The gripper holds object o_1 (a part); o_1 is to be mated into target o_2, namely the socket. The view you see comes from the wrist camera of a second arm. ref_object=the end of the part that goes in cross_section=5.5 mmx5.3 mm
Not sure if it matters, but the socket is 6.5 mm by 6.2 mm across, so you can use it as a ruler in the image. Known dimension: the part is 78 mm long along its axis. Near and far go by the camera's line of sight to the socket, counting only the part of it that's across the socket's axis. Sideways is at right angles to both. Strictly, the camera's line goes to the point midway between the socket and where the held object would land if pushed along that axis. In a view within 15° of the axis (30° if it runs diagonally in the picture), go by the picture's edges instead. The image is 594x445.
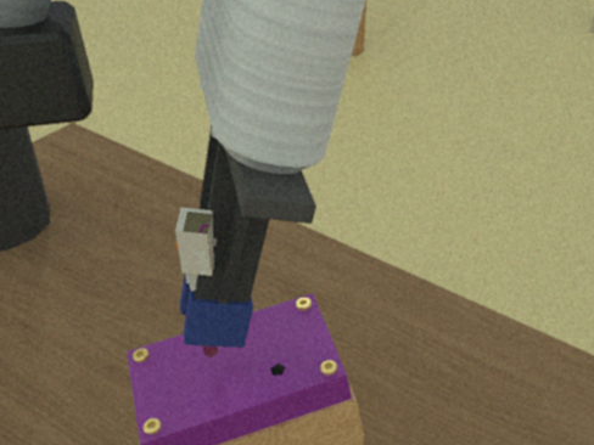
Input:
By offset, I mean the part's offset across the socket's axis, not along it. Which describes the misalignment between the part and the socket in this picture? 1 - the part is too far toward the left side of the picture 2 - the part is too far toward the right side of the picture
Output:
1

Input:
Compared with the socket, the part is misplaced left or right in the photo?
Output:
Left

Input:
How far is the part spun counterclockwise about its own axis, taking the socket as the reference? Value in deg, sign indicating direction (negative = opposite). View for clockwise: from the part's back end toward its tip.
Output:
-21

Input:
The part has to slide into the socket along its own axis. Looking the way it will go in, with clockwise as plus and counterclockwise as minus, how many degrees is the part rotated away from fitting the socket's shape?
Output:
+21°

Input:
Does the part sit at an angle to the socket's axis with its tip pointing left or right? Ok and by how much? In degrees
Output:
Left, 9°

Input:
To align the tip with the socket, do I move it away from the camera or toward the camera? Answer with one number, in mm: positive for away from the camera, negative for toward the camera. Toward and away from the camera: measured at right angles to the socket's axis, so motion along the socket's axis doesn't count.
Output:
-15

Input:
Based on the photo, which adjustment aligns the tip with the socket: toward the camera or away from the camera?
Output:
Toward

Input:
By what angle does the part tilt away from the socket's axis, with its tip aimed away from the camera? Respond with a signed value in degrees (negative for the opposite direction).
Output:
14

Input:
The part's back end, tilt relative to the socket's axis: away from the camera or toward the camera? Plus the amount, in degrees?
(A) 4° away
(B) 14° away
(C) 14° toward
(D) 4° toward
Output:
C
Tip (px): (210, 352)
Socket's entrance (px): (277, 369)
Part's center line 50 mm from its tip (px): (201, 276)
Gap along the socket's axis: 6 mm
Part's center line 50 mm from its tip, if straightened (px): (170, 258)
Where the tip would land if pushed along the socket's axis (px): (215, 362)
